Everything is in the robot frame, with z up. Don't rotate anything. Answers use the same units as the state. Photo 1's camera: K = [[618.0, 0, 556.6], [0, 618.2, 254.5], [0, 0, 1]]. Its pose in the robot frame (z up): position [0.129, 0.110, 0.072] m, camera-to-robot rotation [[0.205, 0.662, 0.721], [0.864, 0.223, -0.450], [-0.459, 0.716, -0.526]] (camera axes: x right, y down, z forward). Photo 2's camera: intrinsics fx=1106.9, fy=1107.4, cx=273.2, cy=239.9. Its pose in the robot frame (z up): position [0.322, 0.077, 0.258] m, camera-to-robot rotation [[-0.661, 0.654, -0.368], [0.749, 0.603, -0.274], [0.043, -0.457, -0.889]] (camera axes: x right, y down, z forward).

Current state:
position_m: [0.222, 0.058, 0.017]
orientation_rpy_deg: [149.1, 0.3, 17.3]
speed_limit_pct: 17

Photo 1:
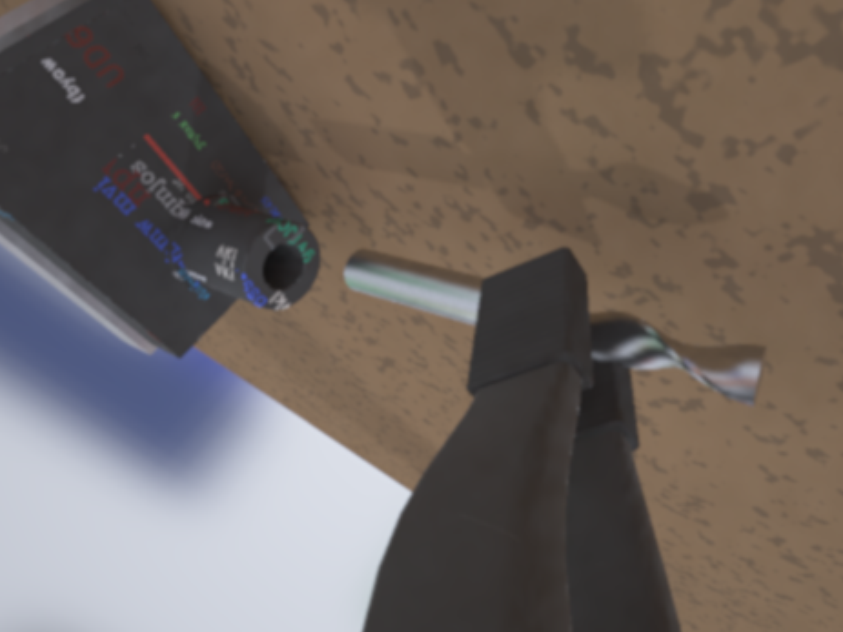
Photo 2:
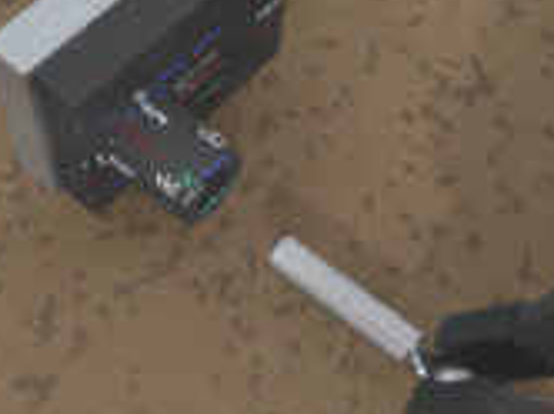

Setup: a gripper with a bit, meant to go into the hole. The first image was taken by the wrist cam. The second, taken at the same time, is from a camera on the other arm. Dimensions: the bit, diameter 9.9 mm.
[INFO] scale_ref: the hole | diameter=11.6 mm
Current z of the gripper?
0.017 m

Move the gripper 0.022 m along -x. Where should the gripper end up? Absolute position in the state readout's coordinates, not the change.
[0.200, 0.058, 0.017]

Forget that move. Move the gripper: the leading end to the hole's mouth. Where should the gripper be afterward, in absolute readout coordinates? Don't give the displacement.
[0.222, 0.038, 0.022]
